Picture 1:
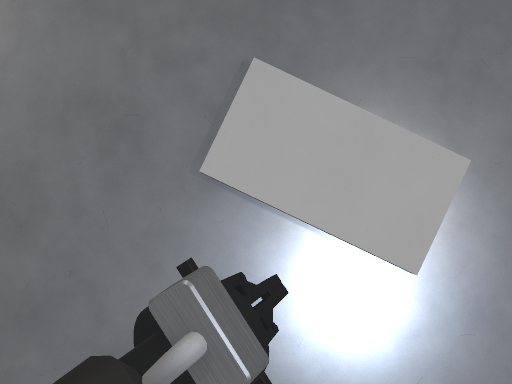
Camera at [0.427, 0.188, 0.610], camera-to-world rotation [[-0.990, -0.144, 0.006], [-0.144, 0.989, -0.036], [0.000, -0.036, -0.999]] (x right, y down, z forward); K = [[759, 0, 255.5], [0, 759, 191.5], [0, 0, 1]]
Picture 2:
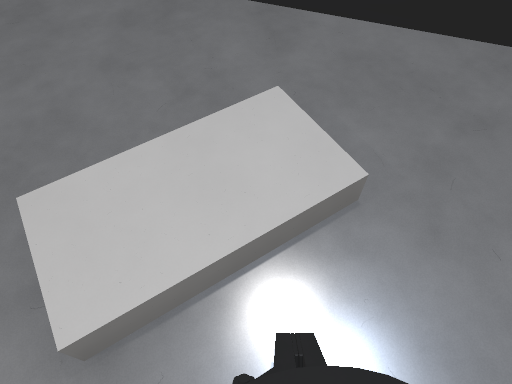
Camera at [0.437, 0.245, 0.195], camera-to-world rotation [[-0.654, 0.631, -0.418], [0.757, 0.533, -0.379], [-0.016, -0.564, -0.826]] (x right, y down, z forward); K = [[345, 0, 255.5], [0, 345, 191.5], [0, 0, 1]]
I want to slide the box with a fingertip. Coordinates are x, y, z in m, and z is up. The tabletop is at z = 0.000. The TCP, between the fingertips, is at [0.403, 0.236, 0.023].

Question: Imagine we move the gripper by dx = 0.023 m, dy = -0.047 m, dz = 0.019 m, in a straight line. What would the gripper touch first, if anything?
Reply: Nothing

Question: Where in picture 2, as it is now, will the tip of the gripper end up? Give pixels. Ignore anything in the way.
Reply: [181, 302]

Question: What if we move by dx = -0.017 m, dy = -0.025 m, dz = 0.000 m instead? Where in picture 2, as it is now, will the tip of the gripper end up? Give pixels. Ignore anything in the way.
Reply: [276, 283]
